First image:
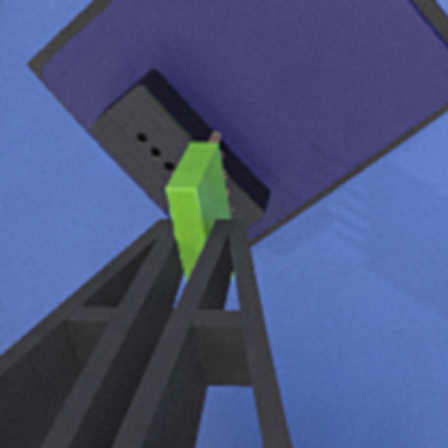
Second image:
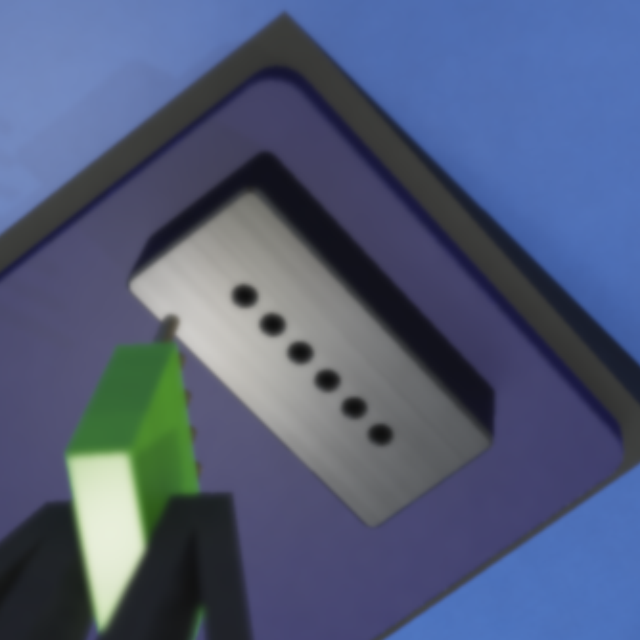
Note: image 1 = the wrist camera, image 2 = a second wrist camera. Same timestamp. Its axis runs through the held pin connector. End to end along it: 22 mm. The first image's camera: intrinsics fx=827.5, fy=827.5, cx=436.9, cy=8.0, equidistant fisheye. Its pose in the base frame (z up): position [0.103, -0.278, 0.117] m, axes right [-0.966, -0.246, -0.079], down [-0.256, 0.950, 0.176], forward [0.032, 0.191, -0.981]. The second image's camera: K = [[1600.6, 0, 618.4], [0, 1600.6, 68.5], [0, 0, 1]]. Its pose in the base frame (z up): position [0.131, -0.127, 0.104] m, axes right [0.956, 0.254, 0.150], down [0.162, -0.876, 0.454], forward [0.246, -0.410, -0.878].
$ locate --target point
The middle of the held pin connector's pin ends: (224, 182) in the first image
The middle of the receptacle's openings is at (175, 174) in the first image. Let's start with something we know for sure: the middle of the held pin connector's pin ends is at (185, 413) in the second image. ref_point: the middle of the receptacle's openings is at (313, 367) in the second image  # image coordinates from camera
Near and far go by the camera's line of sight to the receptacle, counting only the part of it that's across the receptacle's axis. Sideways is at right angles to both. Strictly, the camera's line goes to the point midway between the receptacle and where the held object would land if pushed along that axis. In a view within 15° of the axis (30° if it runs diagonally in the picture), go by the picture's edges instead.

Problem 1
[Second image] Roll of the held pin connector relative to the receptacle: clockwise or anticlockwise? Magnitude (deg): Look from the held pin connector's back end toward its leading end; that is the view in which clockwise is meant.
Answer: 35.4 degrees clockwise

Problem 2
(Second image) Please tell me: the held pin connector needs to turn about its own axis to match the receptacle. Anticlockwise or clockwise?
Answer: Anticlockwise

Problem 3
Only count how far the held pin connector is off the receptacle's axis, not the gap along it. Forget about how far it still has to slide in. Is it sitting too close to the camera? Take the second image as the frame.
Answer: No

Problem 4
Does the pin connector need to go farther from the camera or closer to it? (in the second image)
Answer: Closer to the camera, by 4.7 mm.

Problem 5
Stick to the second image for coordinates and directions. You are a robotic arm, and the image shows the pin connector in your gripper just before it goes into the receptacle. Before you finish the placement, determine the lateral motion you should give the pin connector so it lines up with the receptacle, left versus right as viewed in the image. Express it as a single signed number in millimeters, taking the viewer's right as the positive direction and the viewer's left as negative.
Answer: +9.0 mm

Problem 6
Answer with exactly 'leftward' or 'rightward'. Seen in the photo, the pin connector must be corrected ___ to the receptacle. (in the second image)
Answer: rightward
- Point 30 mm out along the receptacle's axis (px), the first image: (124, 273)
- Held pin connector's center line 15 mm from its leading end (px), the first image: (204, 229)
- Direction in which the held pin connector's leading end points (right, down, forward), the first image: [-0.03, -0.29, 0.96]
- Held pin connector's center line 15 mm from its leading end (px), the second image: (144, 525)
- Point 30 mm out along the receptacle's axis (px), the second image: (256, 591)
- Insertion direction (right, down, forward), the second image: [-0.05, -0.34, 0.94]
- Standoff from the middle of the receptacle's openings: 4.8 mm
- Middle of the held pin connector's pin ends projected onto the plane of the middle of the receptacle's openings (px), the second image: (197, 384)
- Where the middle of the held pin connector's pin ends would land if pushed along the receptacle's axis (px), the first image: (229, 168)

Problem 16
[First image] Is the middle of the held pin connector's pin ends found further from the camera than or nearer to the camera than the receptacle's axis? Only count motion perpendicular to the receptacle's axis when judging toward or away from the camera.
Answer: Nearer

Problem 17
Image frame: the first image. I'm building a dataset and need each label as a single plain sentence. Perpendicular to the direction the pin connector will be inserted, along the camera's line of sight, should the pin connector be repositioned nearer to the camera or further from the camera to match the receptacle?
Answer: It should be repositioned further from the camera.

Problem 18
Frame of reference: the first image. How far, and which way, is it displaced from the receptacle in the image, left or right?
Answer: 8.1 mm right

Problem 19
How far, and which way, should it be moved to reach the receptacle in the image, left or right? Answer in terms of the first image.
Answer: 8.1 mm left
